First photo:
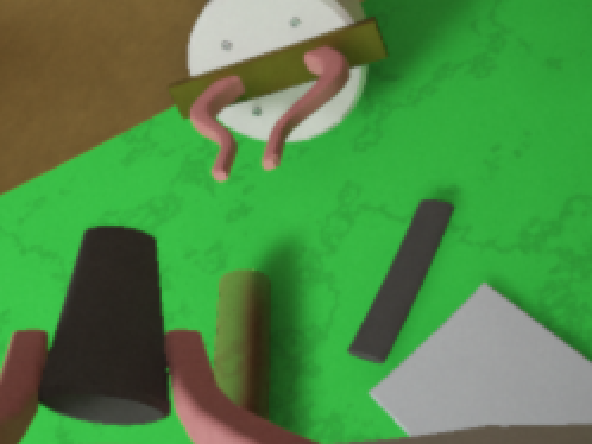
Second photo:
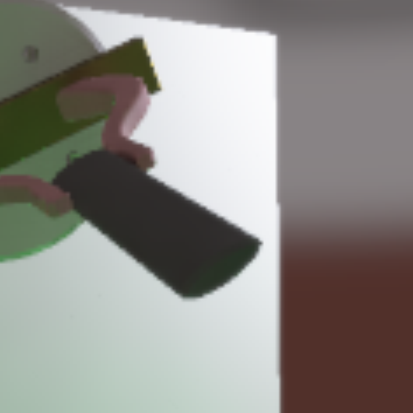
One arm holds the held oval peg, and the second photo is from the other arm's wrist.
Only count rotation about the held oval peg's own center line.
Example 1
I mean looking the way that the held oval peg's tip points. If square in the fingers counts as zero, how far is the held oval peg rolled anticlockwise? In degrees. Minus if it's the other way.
-7
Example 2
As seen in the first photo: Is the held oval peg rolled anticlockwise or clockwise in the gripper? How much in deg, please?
clockwise, 7°
